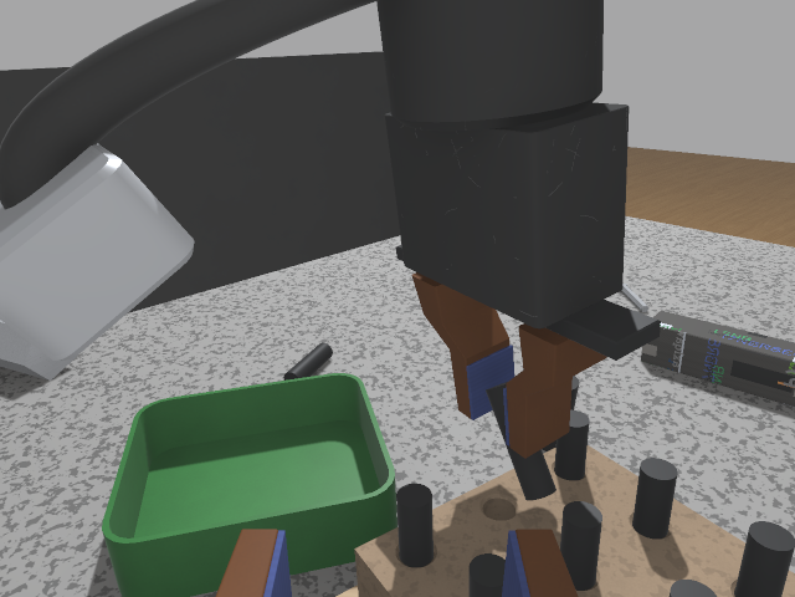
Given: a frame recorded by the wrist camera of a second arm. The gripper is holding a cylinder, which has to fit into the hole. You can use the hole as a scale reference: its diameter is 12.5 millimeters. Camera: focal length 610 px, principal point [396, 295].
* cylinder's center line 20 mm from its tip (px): [521, 442]
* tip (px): [540, 494]
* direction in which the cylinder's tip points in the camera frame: [0.33, 0.93, -0.14]
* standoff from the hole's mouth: 8 mm
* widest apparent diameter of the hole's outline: 33 px
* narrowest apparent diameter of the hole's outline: 22 px
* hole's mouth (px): [499, 506]
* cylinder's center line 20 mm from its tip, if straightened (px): [543, 450]

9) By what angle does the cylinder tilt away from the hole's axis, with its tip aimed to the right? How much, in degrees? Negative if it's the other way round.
23.1
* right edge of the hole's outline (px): [515, 508]
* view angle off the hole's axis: 48.9°

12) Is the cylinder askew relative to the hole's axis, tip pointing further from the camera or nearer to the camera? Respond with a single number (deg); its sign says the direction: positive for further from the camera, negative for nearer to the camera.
-26.3

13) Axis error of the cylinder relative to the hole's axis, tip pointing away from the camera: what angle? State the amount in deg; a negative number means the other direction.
-26.3
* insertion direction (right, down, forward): [0.04, 0.93, 0.38]
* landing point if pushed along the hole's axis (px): [540, 510]
